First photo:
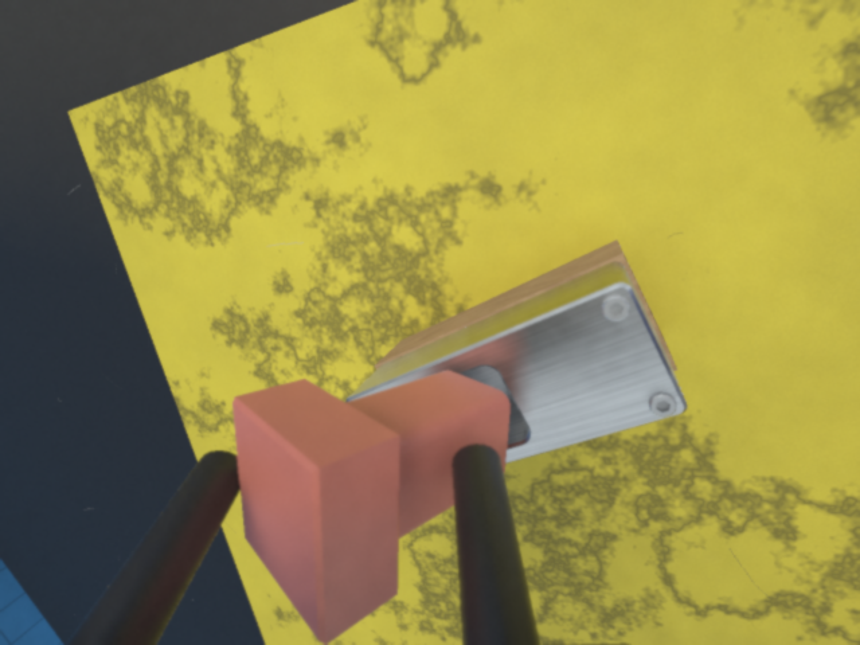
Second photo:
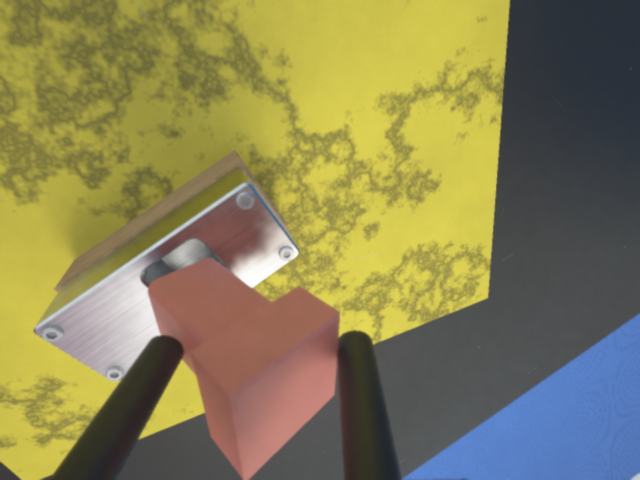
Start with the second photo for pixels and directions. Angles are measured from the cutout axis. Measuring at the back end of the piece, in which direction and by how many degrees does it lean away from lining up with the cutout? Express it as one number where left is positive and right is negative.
-29°
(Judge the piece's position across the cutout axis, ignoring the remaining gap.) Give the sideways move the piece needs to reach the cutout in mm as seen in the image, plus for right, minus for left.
+0.9 mm
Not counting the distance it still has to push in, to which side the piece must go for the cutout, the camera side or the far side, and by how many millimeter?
To the camera side, 2.9 mm.
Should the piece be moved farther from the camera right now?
No
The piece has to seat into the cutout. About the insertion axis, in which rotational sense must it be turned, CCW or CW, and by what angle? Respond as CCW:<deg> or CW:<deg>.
CCW:29
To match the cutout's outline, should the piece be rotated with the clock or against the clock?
against
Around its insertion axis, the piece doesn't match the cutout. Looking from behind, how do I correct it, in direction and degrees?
Counter-clockwise by 29°
